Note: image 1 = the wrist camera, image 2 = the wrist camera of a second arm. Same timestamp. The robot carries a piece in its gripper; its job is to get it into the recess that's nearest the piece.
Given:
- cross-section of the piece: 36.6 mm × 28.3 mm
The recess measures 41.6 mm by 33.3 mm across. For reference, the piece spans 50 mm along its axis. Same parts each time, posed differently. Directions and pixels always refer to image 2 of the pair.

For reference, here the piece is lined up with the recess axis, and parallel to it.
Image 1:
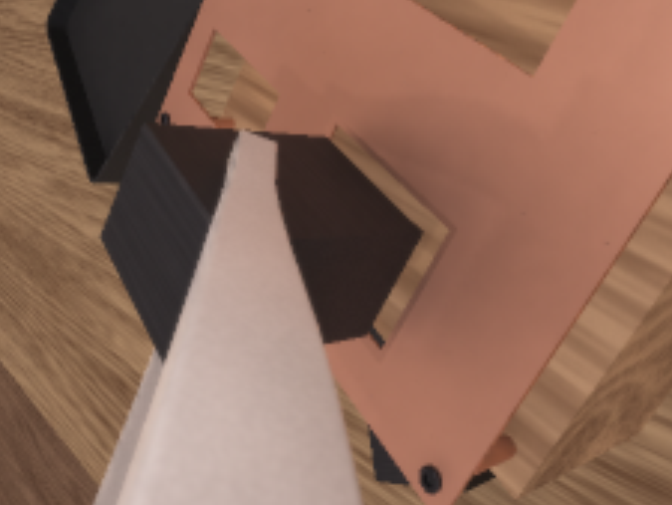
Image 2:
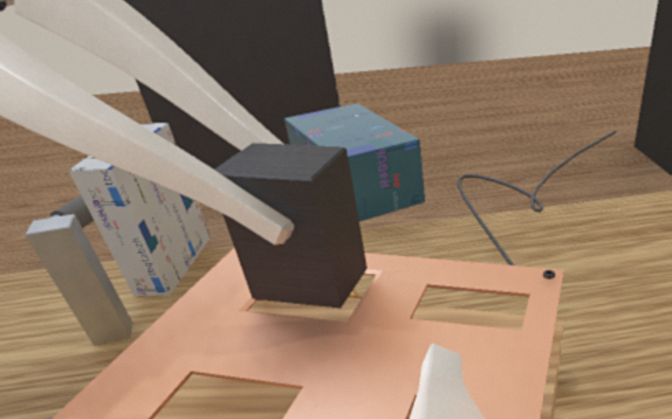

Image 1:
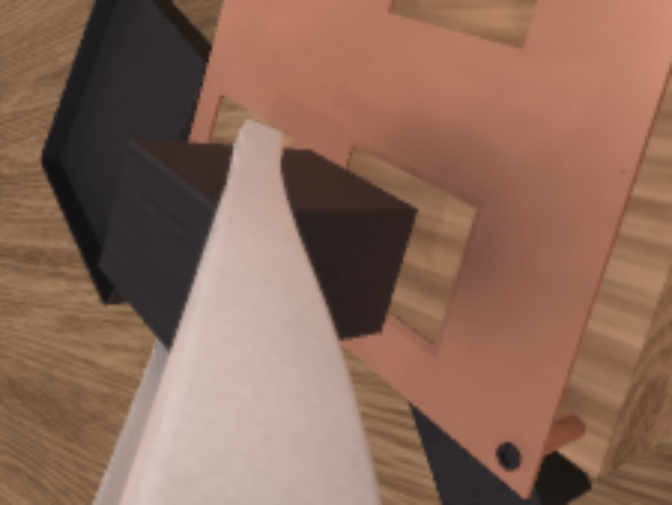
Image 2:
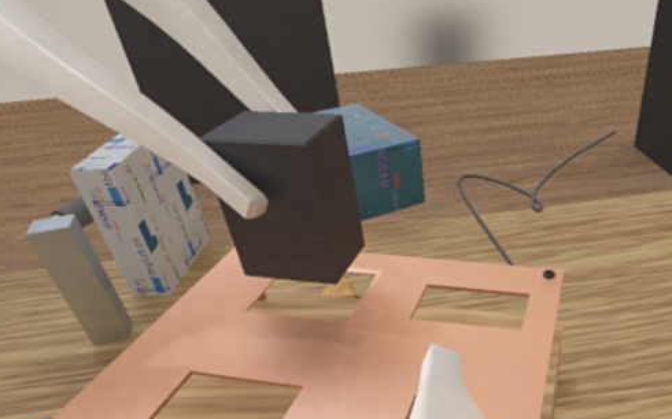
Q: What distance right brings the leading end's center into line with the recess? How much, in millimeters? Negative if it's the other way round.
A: -0.5
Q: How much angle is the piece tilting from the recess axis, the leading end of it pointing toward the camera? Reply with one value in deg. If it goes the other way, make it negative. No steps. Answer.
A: 0
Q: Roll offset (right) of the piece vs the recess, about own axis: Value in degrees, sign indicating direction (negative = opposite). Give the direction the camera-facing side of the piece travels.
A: 0
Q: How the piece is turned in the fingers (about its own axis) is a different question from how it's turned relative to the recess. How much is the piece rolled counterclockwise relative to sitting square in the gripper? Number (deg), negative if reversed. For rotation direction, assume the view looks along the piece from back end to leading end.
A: +14
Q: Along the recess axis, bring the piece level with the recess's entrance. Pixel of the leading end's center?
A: (315,291)
